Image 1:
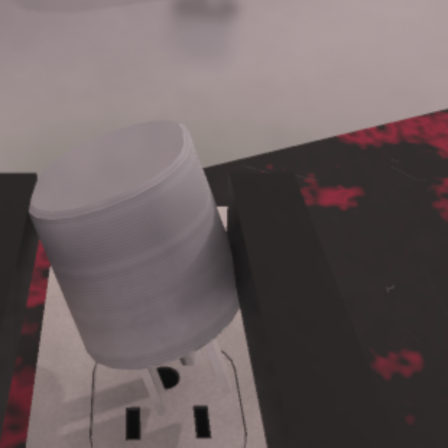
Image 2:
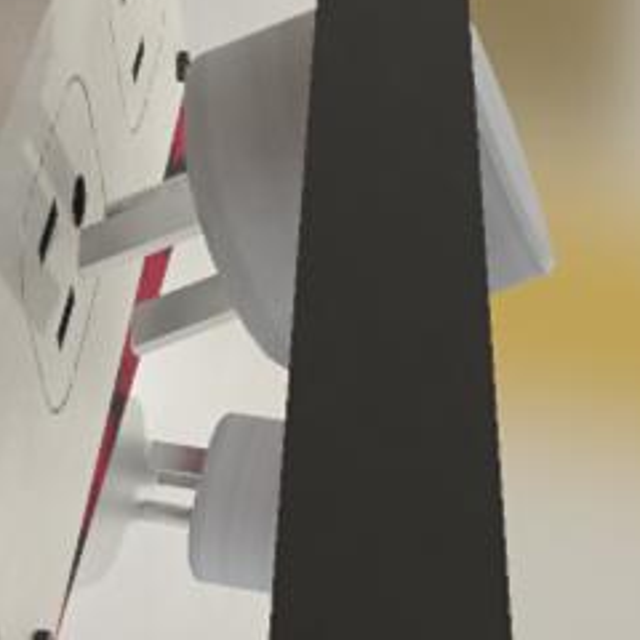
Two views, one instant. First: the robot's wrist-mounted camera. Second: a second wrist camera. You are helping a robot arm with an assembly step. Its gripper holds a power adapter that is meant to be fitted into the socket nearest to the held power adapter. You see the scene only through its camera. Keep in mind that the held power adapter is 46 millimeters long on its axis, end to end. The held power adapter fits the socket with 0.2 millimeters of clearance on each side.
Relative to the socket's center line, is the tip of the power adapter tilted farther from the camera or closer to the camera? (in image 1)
closer
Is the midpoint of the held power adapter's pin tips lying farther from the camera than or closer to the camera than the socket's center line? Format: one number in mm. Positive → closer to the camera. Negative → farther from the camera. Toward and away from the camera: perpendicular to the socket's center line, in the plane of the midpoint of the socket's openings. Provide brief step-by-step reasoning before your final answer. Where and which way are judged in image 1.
Image 1: tip at (193, 378), socket at (166, 400)
Image 2: tip at (108, 261), socket at (67, 239)
Let g be the gap along the axis, d the offset away from image 1's camera, and s the offset to the right in image 1
s ≈ 5.2 mm
In image 1 it looks 4.0 mm out along the axis: 0.71 g + 0.71 d - 0.02 s = 4.0
In image 2 it looks 4.5 mm out along the axis: 0.97 g + 0.19 d + 0.16 s = 4.5
Solving: g = 3.3 mm, d = 2.5 mm
=> -2.5
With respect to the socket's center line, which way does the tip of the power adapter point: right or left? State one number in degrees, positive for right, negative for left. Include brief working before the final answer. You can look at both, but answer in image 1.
Tip at (193, 378)
30 mm back along its center line: (139, 240)
If it were straight, that would be at (194, 245)
The difference has a component of 56.1 px left
At about 5.52 px/mm, that's 56.1 / 5.52 = 10.2 mm
Its tail end leans asin(10.2 / 30) = 20° that way, so its tip points right
=> 20
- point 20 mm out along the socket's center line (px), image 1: (165, 315)
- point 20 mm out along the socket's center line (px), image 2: (252, 240)
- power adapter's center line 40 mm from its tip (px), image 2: (443, 130)
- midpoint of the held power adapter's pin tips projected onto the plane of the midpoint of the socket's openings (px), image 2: (79, 260)
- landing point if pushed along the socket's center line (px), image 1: (193, 391)
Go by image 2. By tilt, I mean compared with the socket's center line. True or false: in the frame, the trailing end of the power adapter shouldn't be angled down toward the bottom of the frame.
False
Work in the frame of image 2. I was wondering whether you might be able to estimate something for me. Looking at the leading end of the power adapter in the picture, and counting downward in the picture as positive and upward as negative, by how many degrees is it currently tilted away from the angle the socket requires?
+20°
